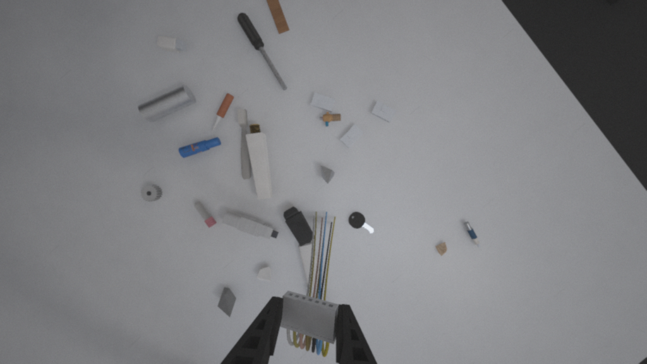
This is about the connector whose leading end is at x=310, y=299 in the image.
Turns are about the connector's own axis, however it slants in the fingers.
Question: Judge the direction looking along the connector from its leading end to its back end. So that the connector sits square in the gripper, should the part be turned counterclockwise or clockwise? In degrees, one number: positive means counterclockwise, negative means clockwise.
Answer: 18.0

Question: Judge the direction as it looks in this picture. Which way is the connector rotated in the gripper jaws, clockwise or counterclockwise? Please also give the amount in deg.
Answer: Clockwise, 18.0°

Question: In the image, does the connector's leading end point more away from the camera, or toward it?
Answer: Toward

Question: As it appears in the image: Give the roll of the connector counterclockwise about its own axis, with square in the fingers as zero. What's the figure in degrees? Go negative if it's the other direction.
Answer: -18.0
